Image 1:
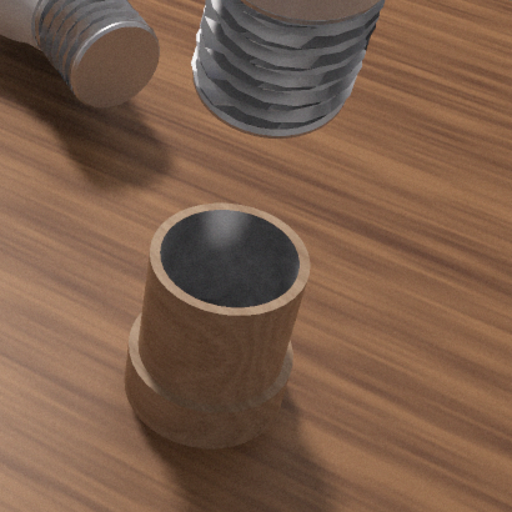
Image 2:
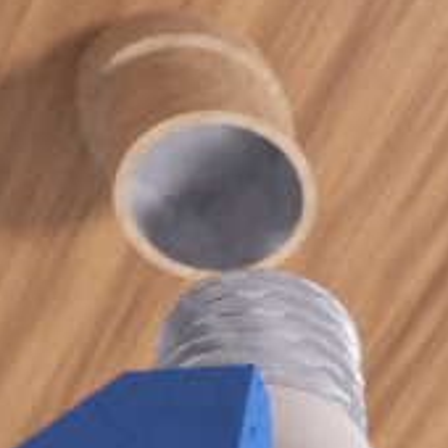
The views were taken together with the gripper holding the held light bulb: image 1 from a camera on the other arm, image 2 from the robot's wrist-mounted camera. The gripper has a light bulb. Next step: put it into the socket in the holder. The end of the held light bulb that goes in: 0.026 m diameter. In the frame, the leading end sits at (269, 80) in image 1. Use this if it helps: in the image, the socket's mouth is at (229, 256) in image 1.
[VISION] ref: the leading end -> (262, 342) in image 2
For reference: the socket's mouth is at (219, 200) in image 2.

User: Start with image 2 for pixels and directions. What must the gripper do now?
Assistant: Tilt the light bulb's rear end 12° to the right, pivoting on its leading end. Move the light bulb 1.2 mm to the right. Then slide it straight in.
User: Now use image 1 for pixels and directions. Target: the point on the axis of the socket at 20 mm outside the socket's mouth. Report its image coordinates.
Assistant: (246, 176)
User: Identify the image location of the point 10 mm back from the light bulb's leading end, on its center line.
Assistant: (282, 35)
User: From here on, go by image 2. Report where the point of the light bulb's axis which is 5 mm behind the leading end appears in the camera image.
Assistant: (261, 364)
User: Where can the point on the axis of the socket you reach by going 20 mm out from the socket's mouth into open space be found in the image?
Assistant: (242, 262)
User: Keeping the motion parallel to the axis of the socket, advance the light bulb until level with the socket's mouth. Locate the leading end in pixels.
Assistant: (212, 202)
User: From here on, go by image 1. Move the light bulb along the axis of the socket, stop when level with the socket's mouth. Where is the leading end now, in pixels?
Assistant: (231, 261)
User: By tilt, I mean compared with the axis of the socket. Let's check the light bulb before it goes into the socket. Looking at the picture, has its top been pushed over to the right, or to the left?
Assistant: Right
